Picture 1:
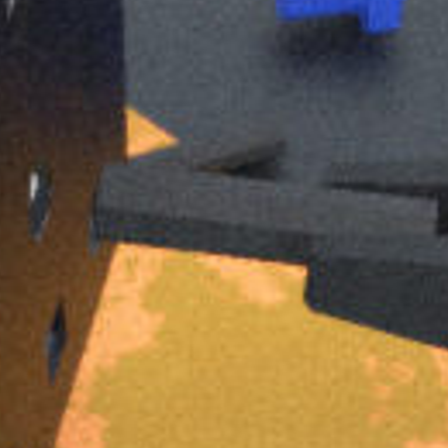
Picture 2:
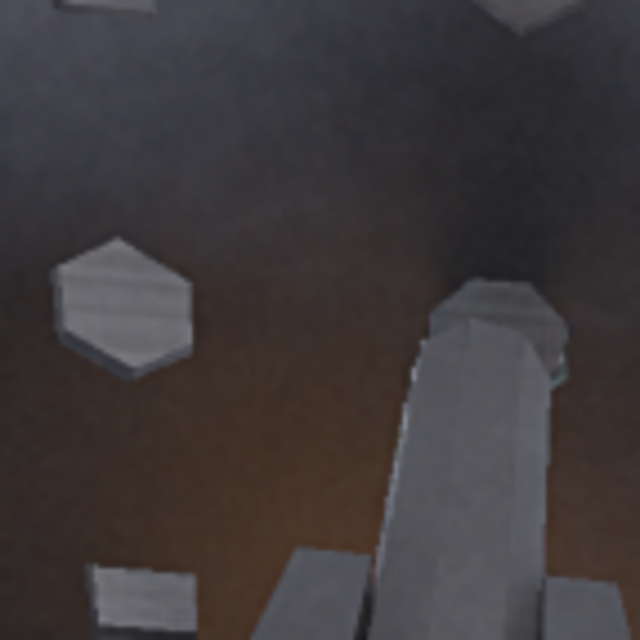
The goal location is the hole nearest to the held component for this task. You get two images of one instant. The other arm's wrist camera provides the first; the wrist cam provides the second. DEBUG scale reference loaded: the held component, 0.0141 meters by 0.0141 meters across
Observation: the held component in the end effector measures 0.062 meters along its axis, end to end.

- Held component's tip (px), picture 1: (103, 201)
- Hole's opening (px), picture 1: (40, 197)
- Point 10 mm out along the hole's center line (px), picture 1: (90, 203)
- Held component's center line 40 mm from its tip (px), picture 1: (310, 227)
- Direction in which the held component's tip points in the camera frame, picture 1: [-0.98, -0.15, 0.14]
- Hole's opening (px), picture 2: (496, 346)
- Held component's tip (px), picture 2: (479, 383)
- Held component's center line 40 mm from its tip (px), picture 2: (454, 600)
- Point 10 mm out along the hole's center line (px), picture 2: (492, 387)
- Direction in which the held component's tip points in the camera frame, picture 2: [0.01, -0.58, 0.82]
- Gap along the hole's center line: 13.1 mm
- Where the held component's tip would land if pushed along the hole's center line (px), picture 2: (485, 328)
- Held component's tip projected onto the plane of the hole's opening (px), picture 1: (38, 193)
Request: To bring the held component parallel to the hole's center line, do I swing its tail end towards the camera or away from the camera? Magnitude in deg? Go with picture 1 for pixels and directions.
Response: 0°
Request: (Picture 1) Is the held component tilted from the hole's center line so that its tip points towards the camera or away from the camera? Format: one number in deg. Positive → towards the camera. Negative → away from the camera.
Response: 0
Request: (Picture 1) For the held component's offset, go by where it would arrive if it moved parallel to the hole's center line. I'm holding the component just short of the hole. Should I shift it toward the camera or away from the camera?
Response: I should shift it away from the camera.
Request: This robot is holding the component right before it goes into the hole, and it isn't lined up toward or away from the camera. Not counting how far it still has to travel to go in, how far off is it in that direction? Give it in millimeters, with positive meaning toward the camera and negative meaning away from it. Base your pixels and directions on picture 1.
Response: +2.5 mm
